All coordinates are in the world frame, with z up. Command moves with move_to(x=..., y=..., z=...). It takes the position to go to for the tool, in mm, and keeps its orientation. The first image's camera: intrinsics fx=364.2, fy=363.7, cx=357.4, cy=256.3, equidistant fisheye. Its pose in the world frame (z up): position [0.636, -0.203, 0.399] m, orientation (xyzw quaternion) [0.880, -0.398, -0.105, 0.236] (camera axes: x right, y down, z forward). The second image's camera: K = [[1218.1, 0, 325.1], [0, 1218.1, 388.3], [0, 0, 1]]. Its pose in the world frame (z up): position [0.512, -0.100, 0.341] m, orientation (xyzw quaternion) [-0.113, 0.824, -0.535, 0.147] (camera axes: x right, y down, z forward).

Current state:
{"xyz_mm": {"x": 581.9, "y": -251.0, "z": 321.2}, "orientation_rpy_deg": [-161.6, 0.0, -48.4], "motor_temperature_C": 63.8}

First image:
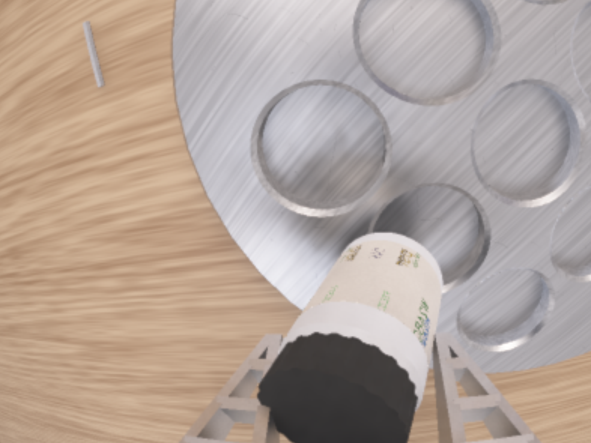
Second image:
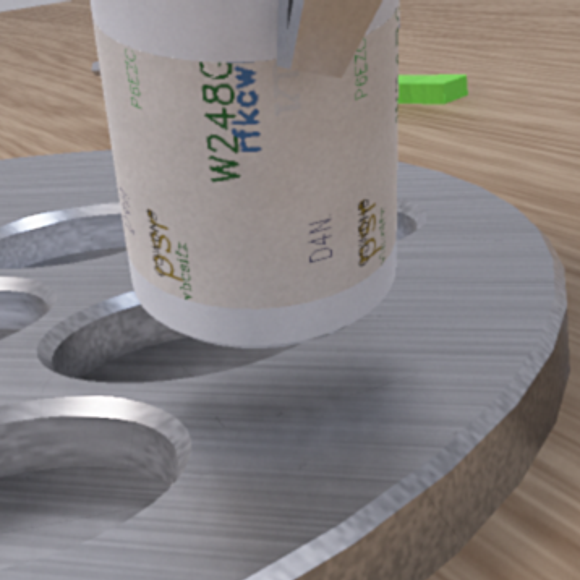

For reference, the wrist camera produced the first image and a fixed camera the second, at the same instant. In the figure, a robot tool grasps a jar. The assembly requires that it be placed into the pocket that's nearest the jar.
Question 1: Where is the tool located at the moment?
{"x": 581.9, "y": -251.0, "z": 321.2}
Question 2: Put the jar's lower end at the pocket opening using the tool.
move_to(x=599.8, y=-256.6, z=311.5)
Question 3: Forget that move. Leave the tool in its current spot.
move_to(x=581.9, y=-251.0, z=321.2)
